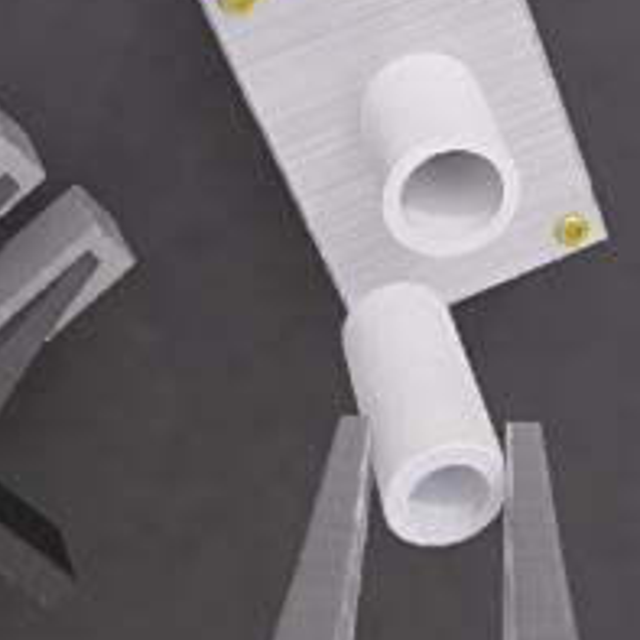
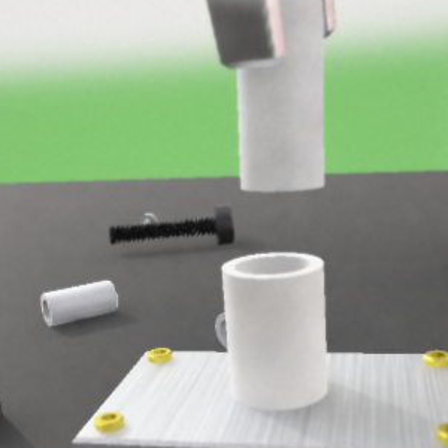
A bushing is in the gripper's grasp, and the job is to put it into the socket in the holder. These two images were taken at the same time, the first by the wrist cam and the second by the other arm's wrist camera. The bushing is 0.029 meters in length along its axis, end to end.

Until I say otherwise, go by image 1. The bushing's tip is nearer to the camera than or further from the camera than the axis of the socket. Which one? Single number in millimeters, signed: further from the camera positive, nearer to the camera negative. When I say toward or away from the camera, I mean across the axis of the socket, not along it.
5.5
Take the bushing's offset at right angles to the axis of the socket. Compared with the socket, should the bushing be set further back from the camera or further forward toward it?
Further forward
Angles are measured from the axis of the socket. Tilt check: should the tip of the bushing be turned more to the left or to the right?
right
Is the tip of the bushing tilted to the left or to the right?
The tip is tilted to the left.
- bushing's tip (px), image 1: (396, 328)
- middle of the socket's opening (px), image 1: (452, 196)
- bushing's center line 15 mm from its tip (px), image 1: (421, 408)
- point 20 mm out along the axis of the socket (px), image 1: (482, 281)
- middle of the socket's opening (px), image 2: (272, 264)
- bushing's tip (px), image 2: (282, 186)
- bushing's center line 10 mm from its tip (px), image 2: (281, 125)
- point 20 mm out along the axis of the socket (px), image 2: (266, 159)
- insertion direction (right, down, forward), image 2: [0.08, 0.96, 0.27]
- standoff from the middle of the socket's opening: 16.5 mm
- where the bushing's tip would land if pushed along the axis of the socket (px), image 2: (286, 282)
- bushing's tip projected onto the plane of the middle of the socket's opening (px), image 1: (379, 254)
